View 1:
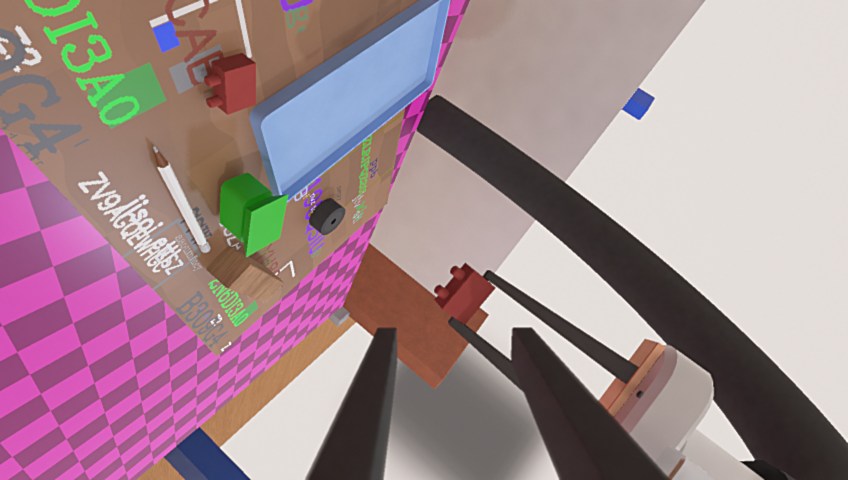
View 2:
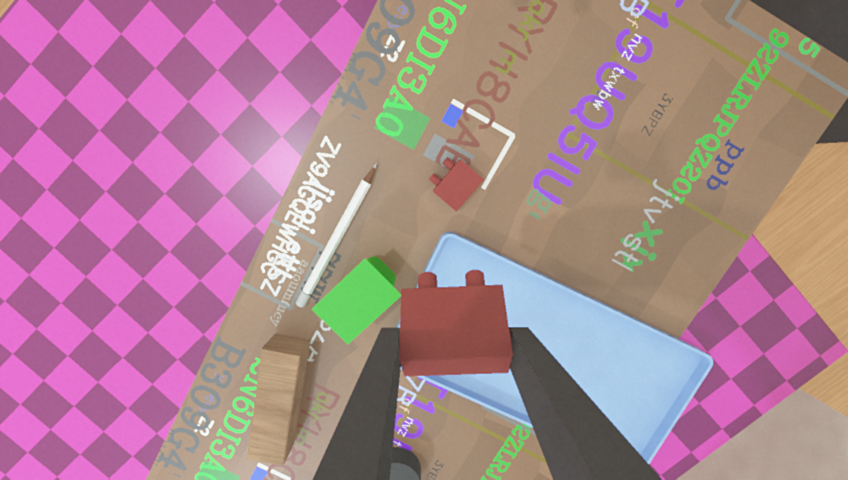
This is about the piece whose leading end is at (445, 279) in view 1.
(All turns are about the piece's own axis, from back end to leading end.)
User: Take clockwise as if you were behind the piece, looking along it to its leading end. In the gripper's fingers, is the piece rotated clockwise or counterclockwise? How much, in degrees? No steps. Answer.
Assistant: Counterclockwise, 4°

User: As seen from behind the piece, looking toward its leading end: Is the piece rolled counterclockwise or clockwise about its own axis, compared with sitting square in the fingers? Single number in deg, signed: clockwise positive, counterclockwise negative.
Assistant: -4
